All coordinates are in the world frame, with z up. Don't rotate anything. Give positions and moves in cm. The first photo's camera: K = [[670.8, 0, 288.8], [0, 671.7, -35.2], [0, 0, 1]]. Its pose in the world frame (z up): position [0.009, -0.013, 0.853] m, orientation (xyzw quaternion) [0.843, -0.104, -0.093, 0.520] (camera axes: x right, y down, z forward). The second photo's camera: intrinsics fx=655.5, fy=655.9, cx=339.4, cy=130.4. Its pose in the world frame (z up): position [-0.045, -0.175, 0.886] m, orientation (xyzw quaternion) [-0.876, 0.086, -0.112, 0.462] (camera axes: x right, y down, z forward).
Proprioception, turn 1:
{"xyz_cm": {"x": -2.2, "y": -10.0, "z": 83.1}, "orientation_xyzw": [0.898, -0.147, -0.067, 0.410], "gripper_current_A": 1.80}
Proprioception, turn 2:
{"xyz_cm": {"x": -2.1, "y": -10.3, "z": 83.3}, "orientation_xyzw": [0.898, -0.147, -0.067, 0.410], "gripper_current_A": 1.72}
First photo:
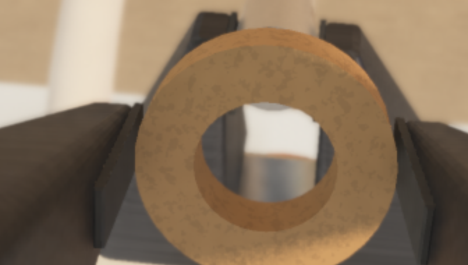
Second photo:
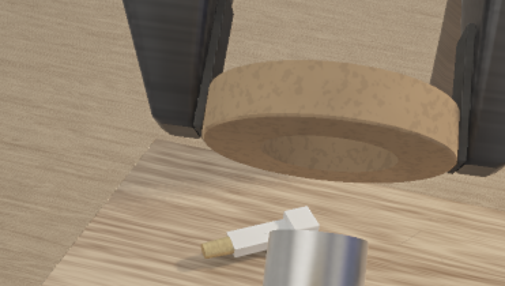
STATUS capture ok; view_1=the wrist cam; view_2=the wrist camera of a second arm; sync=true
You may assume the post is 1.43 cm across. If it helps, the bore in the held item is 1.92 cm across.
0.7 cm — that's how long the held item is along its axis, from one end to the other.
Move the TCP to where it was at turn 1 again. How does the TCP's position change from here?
{"x": -0.1, "y": 0.3, "z": -0.2}
